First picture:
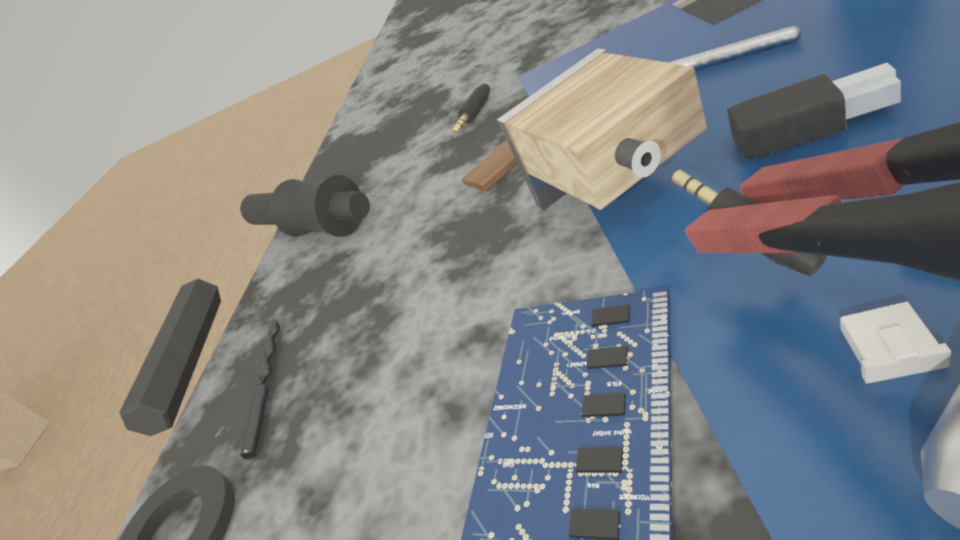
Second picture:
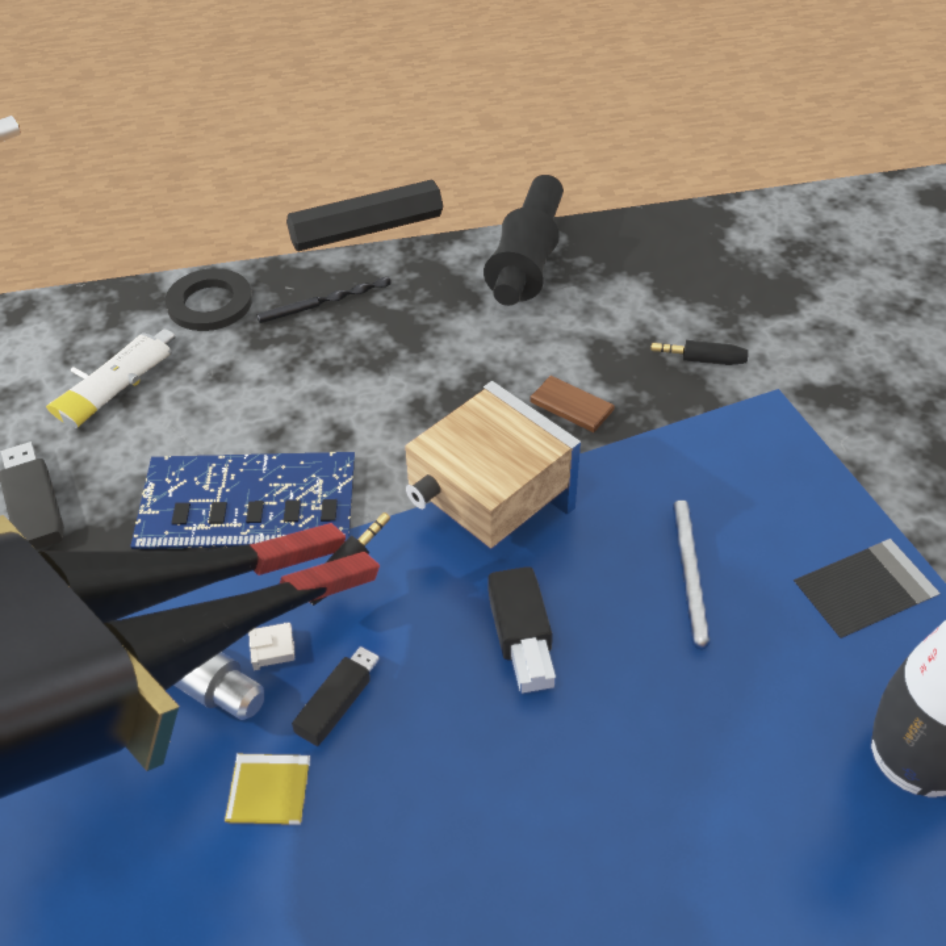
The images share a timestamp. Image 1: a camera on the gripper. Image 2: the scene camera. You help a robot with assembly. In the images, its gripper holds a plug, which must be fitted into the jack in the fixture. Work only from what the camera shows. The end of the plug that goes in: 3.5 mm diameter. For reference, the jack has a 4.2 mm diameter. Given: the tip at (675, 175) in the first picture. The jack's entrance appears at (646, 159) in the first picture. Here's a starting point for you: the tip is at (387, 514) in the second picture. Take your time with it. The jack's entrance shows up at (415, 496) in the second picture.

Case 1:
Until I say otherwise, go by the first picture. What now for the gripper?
Swing the plug's tail end 11° up in the image and 14° closer to the camera, pivoting on its tip. Move the plug 1 mm up in the image. Then slide it straight in.
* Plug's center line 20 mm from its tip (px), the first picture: (739, 216)
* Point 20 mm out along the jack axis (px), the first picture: (701, 179)
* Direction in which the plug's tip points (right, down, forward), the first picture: [-0.57, -0.58, 0.58]
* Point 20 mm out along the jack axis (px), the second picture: (373, 528)
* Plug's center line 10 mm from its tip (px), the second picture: (368, 535)
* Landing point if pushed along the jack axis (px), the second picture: (413, 496)
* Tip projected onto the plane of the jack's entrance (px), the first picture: (643, 163)
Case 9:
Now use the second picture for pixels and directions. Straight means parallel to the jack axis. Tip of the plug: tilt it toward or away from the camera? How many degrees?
Away, 14°
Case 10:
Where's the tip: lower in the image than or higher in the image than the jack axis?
Higher
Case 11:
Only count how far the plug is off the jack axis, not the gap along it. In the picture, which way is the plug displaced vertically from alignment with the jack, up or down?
Up
